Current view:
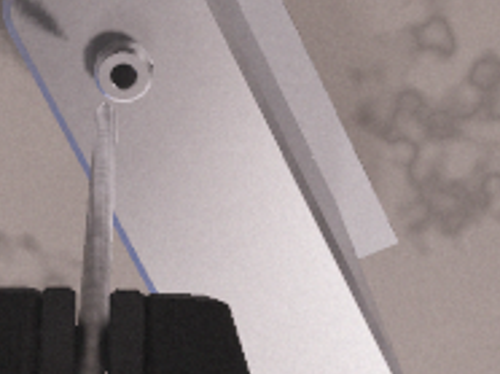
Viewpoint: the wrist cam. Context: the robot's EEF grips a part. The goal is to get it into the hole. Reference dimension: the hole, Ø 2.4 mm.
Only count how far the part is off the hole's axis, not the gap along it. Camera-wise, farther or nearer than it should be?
Farther
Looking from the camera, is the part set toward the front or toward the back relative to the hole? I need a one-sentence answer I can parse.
It is set toward the back.
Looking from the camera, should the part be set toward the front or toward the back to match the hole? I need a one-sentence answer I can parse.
It should be set toward the front.
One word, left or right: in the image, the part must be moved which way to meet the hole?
right
